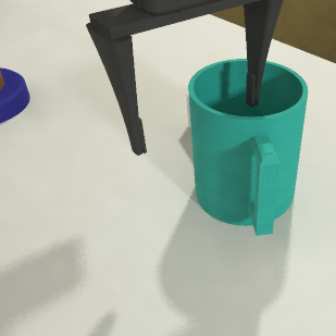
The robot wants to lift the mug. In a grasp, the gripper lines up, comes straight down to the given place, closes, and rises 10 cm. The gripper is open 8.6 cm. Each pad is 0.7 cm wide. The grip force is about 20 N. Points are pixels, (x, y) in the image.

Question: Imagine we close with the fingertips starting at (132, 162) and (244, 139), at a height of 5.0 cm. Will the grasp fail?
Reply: No.
